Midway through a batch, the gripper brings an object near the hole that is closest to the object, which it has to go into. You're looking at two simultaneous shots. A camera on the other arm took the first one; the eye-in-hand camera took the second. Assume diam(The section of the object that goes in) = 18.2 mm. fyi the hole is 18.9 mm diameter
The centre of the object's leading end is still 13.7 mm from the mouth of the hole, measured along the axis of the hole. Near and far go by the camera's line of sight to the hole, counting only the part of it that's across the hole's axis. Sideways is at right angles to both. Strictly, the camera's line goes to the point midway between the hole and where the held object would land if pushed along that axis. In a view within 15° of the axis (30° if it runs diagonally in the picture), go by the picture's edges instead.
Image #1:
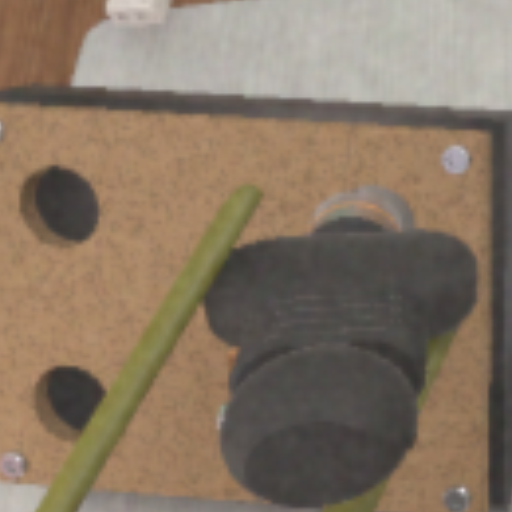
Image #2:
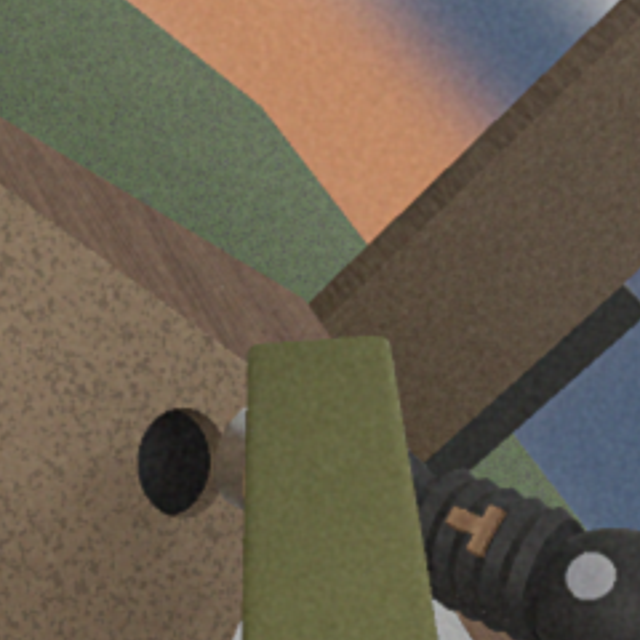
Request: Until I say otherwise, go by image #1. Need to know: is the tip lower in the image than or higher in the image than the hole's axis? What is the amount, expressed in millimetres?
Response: higher, 1.6 mm
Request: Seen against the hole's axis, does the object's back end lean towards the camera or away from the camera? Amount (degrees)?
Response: towards, 11 degrees
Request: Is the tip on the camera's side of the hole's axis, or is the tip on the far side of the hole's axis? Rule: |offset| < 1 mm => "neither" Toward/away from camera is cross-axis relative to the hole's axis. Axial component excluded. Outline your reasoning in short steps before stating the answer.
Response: Image #1: tip at (356, 228), hole at (374, 227)
Image #2: tip at (249, 451), hole at (183, 462)
Let g be the gap along the axis, d the offset away from image #1's camera, and s the offset downward in image #1
s ≈ -1.6 mm
In image #1 it looks 3.1 mm out along the axis: 0.47 g + 0.88 d + 0.01 s = 3.1
In image #2 it looks 10.8 mm out along the axis: 0.58 g - 0.81 d + 0.1 s = 10.8
Solving: g = 13.7 mm, d = -3.8 mm
=> camera's side
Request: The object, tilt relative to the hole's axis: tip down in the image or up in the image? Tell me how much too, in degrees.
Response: up, 20 degrees
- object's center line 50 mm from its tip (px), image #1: (333, 357)
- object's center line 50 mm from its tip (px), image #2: (509, 564)
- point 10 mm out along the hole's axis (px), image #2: (219, 463)
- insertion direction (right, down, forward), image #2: [-0.67, 0.01, 0.74]
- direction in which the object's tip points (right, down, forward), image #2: [-0.78, -0.31, 0.55]
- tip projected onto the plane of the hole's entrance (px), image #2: (200, 451)
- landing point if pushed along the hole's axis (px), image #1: (384, 212)
